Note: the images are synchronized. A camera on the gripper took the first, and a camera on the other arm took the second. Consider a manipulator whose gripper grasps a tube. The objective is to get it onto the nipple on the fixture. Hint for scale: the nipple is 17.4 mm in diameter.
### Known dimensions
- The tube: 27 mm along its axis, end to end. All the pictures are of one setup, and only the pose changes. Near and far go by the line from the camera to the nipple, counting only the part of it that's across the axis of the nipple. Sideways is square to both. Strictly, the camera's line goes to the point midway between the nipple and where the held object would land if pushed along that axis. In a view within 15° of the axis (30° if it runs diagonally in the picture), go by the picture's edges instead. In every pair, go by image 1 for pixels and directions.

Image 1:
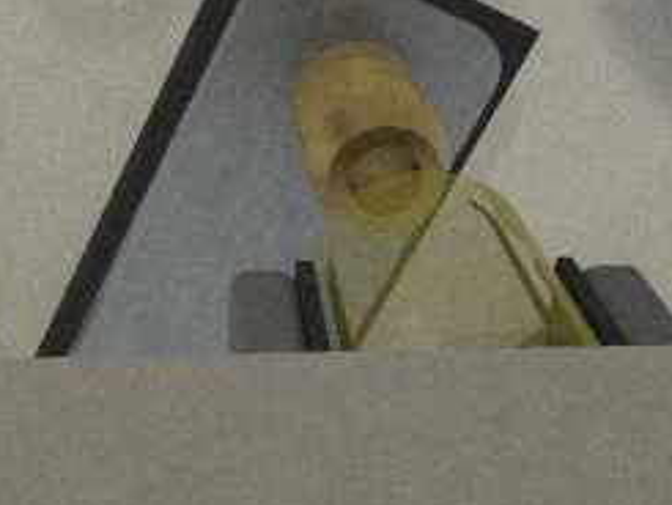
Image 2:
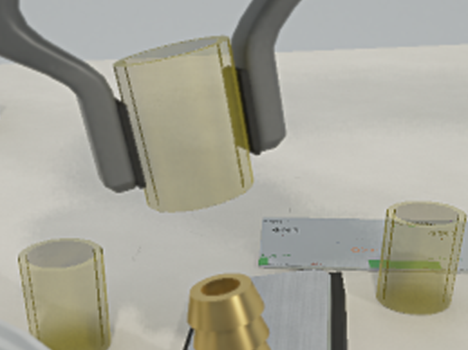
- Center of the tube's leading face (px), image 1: (420, 274)
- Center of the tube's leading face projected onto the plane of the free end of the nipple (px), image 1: (385, 181)
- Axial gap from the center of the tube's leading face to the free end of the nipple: 21.0 mm

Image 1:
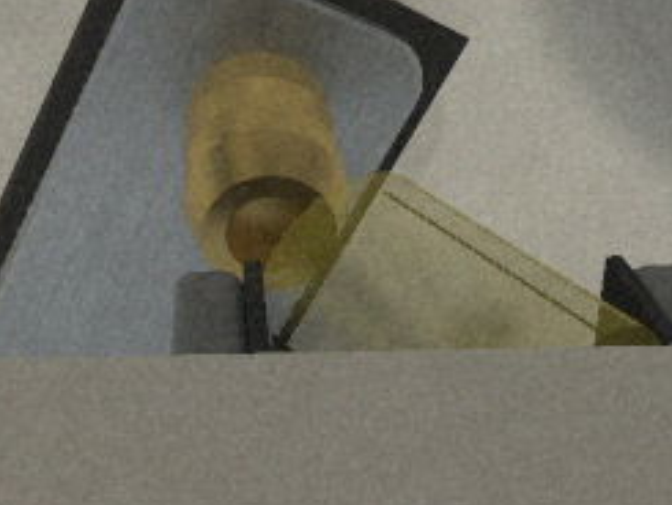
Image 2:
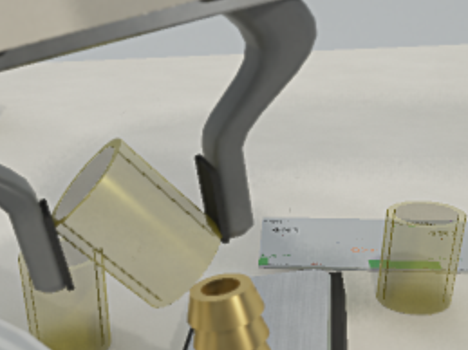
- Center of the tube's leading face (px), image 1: (342, 275)
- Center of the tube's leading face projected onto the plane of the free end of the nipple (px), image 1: (334, 235)
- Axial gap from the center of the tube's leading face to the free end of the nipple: 6.9 mm

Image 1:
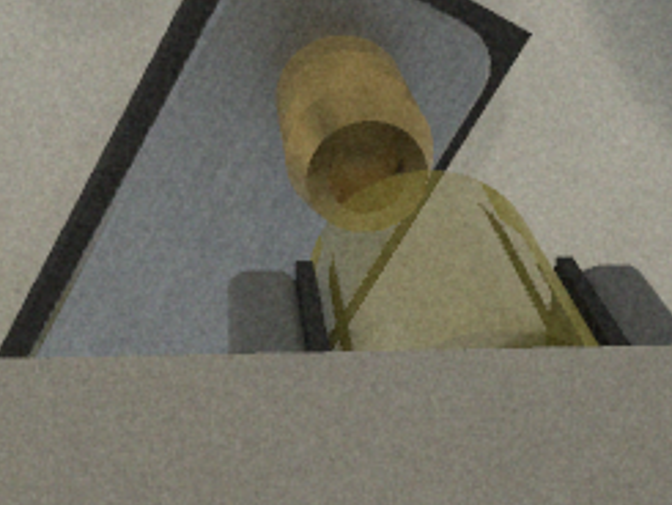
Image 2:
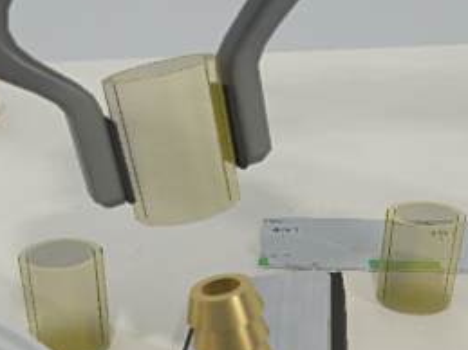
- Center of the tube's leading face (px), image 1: (421, 274)
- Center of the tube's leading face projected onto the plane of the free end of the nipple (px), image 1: (390, 191)
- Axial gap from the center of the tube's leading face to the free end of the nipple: 18.5 mm

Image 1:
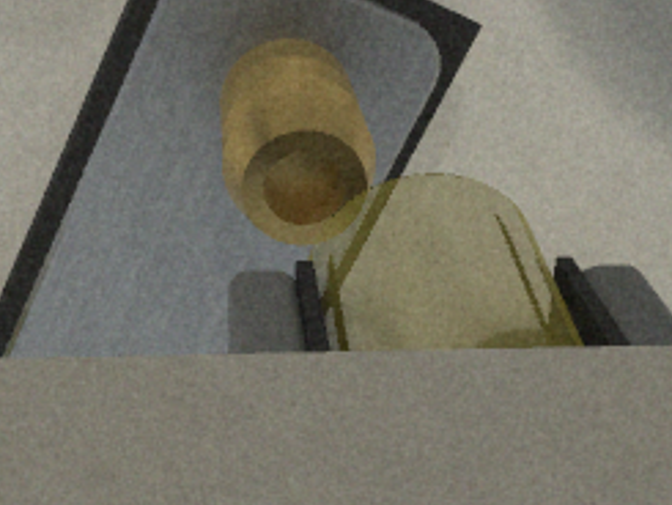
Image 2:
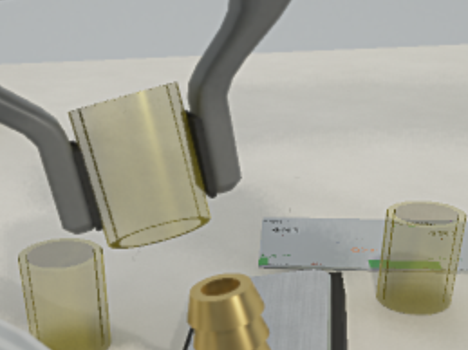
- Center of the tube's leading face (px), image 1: (420, 267)
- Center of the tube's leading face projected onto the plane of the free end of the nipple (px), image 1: (394, 197)
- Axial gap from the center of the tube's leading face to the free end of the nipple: 15.0 mm

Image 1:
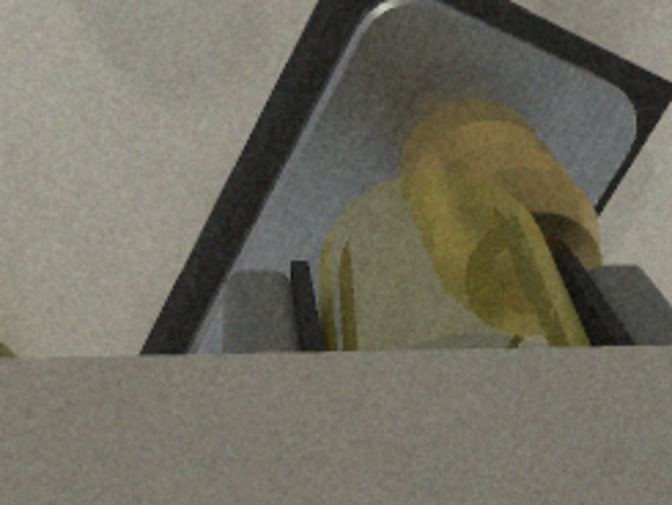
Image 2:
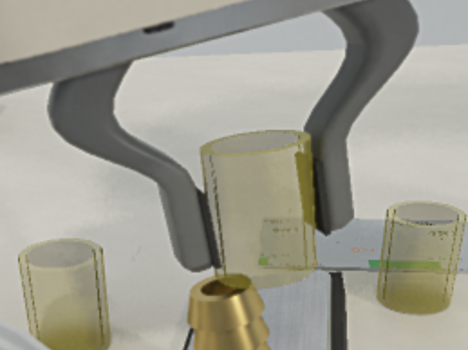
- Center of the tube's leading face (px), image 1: (432, 273)
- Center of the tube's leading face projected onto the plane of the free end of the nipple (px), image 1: (430, 268)
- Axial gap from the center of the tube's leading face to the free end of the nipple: 1.1 mm

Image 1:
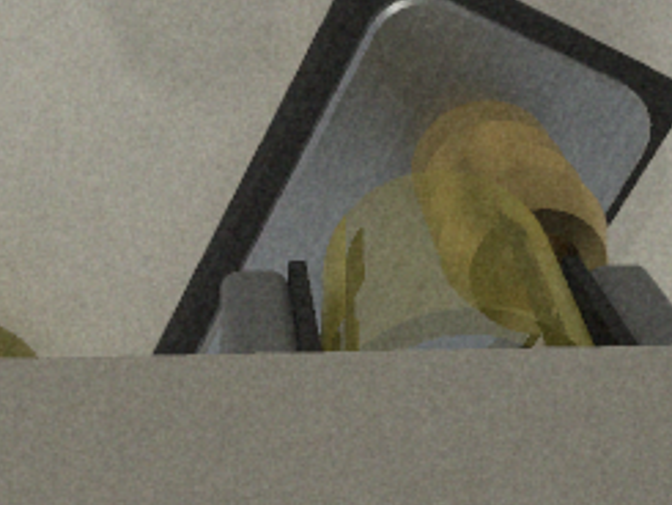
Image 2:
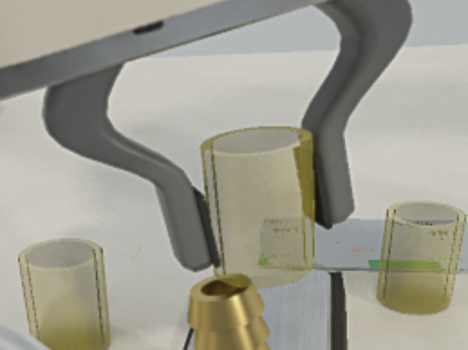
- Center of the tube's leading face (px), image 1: (437, 276)
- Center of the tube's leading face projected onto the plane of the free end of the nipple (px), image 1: (434, 268)
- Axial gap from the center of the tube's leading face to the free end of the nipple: 1.6 mm
